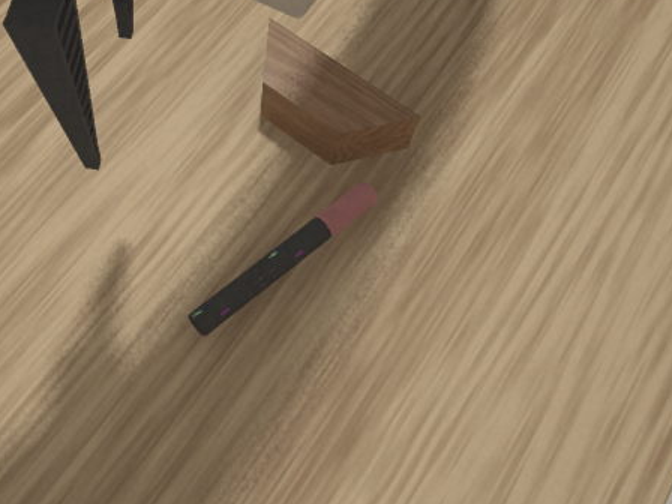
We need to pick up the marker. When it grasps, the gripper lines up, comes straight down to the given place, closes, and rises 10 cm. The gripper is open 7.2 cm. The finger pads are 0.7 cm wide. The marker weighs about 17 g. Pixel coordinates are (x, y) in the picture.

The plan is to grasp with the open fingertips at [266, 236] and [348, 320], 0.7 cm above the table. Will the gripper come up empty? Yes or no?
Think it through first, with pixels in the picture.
Way in: clear.
The fingers overlap it by 1.0 cm from their tips.
Width at the pads: 1.5 cm
Once gripped, the pads press on it head-on.
Weight: about 17 g
Center of mass: [286, 255], 0.0 cm horizontally from the middle of where it's gripped
The pads can hold that.
Answer: No
